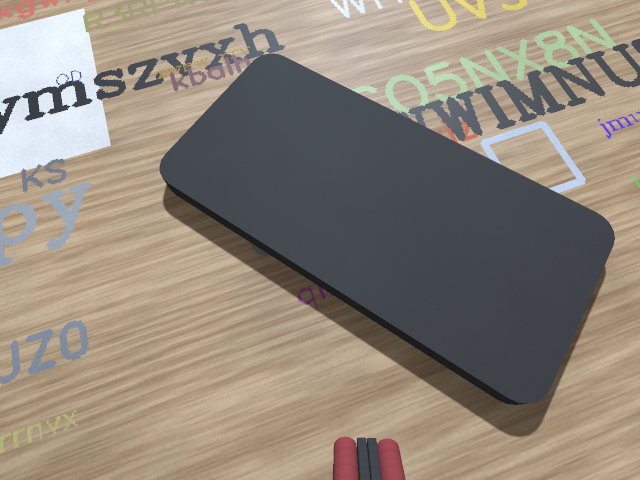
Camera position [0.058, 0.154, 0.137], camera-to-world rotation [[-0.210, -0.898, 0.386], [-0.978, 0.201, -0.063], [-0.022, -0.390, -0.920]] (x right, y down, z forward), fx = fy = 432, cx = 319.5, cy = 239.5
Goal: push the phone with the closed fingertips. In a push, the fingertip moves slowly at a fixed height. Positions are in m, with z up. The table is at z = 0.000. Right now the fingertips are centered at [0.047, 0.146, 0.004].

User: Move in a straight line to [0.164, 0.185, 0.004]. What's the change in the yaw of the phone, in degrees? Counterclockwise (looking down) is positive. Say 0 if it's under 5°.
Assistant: -15
